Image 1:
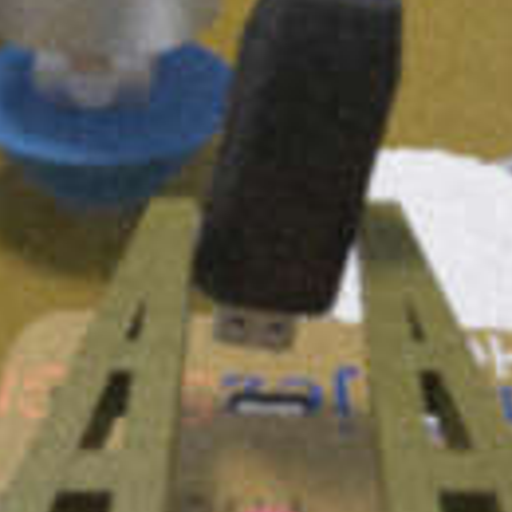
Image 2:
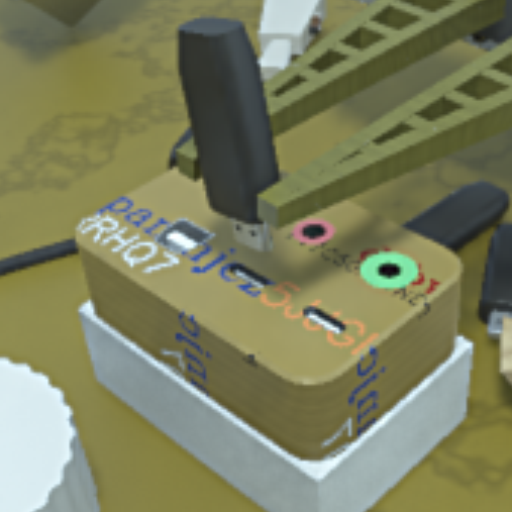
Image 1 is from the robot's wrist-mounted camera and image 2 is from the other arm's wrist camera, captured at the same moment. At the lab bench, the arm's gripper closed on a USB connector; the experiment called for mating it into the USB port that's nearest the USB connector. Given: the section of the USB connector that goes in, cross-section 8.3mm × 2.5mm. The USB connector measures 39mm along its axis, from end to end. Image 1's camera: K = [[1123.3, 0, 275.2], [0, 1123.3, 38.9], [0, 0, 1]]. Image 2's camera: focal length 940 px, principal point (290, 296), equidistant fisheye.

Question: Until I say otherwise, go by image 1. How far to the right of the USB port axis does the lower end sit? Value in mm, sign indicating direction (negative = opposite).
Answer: -2.4

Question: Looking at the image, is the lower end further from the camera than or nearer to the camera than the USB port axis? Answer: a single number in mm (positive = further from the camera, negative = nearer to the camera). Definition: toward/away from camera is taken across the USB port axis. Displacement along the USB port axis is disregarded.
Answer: -0.2

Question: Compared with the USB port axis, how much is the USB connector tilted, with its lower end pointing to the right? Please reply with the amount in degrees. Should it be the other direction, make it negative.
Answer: -8.1
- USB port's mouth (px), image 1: (271, 402)
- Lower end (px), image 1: (251, 341)
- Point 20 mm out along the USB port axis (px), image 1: (282, 242)
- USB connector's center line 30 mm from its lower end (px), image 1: (314, 78)
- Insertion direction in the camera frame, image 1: [-0.05, 0.89, 0.45]
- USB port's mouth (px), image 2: (248, 275)
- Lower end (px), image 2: (254, 244)
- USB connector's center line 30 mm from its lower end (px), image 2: (220, 79)
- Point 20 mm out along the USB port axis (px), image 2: (238, 179)
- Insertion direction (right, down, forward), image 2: [0.06, 0.76, 0.64]
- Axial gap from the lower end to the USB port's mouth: 7.9 mm
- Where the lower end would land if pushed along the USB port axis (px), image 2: (258, 280)
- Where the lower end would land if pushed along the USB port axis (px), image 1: (247, 402)
